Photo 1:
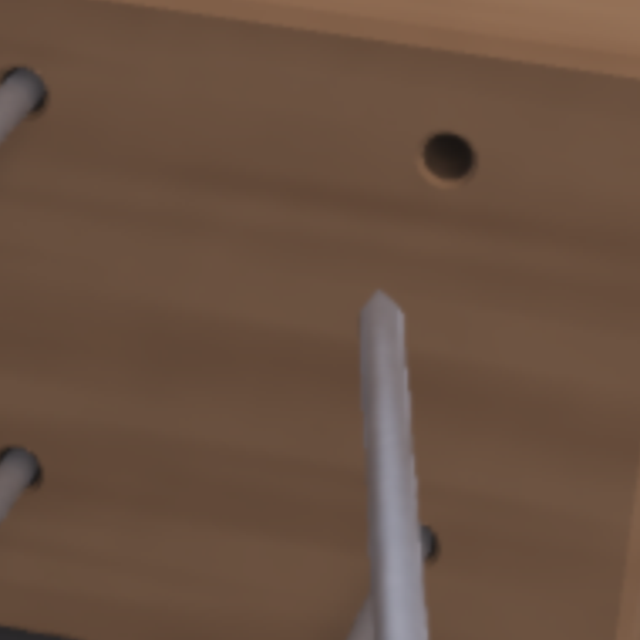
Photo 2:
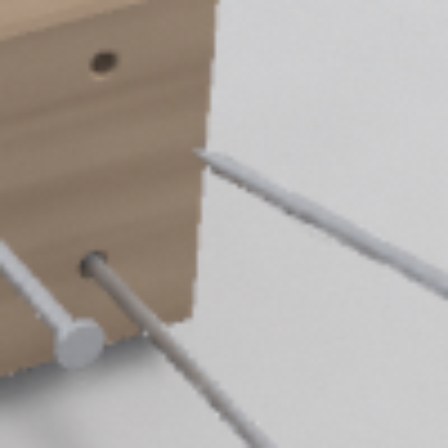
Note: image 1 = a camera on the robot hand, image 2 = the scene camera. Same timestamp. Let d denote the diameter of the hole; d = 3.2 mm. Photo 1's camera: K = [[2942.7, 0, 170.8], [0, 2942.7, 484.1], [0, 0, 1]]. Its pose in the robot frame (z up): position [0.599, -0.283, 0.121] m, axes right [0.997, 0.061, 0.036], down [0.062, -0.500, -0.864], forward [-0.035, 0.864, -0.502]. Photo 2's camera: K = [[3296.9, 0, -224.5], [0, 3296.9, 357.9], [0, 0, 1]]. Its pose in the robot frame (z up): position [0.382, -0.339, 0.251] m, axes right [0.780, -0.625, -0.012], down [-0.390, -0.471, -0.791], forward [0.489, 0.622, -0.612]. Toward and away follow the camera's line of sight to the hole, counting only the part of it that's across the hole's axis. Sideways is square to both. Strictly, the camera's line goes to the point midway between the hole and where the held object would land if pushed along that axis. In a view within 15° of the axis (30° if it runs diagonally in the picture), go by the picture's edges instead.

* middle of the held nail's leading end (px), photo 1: (379,292)
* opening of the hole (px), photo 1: (446,159)
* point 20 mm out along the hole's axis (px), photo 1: (369,292)
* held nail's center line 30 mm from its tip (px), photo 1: (394,548)
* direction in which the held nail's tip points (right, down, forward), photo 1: [0.04, -0.47, 0.88]
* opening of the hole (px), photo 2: (104,64)
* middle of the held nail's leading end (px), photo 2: (195,151)
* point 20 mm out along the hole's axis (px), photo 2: (195,153)
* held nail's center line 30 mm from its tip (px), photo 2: (404,263)
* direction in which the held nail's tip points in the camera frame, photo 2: [-0.64, -0.43, 0.63]
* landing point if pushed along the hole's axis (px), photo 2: (108,65)
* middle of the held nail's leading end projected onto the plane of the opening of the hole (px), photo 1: (453,163)
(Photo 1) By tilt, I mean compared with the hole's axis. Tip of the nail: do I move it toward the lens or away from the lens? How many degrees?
Toward the lens, 8.1°
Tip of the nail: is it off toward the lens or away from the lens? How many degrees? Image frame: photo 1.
Away from the lens, 8.1°
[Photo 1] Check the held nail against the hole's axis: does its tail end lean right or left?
right
